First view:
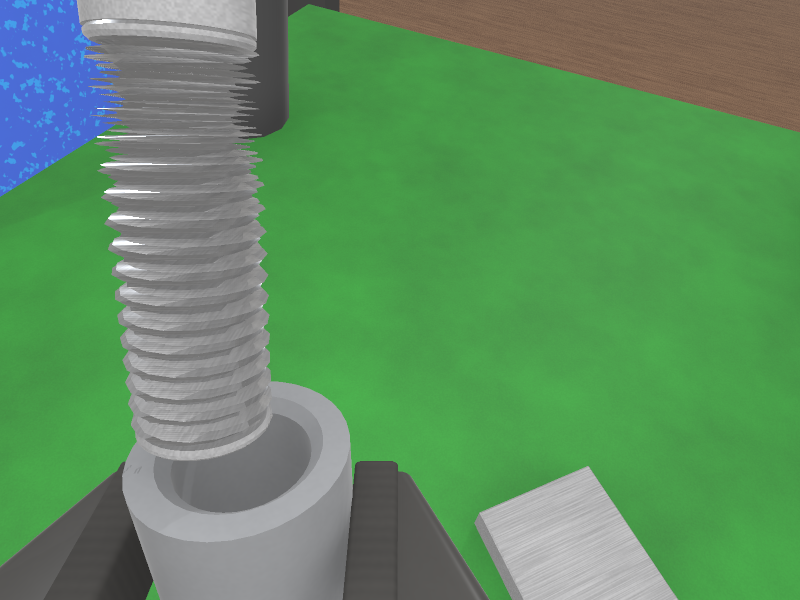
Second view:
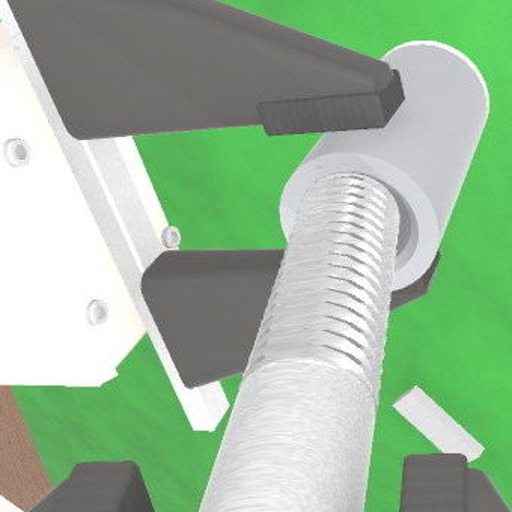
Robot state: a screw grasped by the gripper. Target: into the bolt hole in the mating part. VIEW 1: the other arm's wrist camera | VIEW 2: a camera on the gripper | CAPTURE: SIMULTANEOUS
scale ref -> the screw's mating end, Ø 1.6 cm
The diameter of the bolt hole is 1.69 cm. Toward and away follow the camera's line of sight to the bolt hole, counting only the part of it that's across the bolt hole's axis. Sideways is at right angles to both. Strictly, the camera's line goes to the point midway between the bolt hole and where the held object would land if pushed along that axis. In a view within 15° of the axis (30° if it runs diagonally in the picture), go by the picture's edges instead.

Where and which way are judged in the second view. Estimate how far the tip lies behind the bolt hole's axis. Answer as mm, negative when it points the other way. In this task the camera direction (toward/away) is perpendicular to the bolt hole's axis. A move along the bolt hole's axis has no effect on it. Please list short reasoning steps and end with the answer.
The second view: tip at (350, 214), bolt hole at (358, 226)
The first view: tip at (206, 424), bolt hole at (241, 447)
Let g be the gap along the axis, d the offset away from the second view's camera, and s the offset to the right in the second view
s ≈ -2.0 mm
In the second view it looks -1.1 mm out along the axis: 0.59 g + 0.81 d + 0.01 s = -1.1
In the first view it looks 3.6 mm out along the axis: 0.75 g - 0.58 d + 0.33 s = 3.6
Solving: g = 3.0 mm, d = -3.5 mm
Final answer: -3.5
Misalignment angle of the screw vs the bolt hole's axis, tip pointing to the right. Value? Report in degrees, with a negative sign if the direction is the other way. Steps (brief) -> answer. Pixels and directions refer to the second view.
Tip at (350, 214)
50 mm back along its center line: (294, 462)
If it were straight, that would be at (211, 453)
The difference has a component of 76.9 px to the right
At about 9.6 px/mm, that's 76.9 / 9.6 = 8.0 mm
Its tail end leans asin(8.0 / 50) = 9° that way, so its tip points to the left
Final answer: -9
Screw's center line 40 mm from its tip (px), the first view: (176, 66)
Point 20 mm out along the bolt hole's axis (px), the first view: (214, 305)
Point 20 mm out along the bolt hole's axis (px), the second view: (318, 299)
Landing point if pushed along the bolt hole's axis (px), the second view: (356, 204)
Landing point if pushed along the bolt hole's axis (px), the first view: (210, 443)
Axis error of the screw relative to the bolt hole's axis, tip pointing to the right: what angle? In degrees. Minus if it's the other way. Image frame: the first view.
-6
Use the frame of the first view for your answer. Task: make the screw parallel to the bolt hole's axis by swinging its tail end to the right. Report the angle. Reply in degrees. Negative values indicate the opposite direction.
-6
